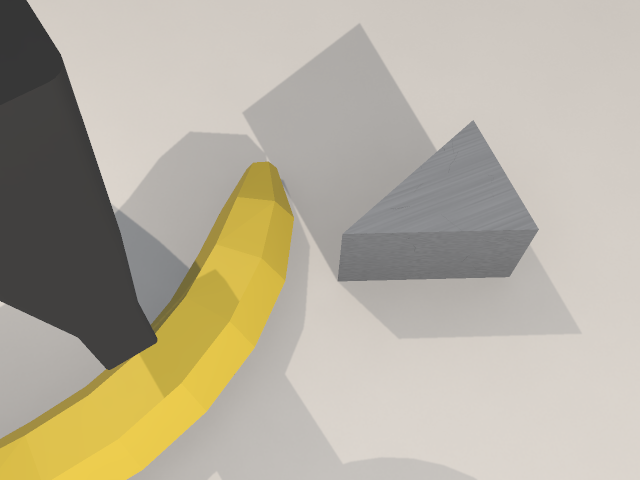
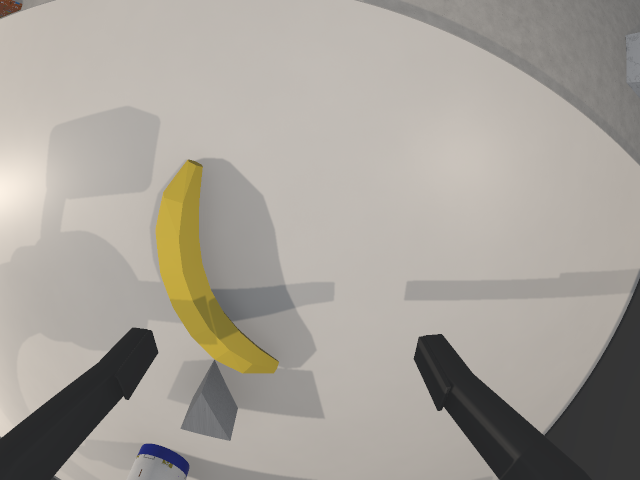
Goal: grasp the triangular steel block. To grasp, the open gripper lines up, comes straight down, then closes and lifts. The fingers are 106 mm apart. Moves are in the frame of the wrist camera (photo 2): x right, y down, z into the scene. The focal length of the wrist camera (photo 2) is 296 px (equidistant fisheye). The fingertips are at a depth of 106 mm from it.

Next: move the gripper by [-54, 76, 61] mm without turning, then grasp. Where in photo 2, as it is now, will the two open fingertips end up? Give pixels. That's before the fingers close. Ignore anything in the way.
[150, 404] and [296, 420]

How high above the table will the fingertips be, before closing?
24 mm

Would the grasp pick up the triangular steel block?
Yes.

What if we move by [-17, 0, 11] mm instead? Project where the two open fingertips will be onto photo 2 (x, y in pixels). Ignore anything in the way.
[136, 330] and [369, 341]

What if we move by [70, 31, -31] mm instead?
[327, 470] and [573, 412]

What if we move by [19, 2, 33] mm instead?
[221, 328] and [429, 326]
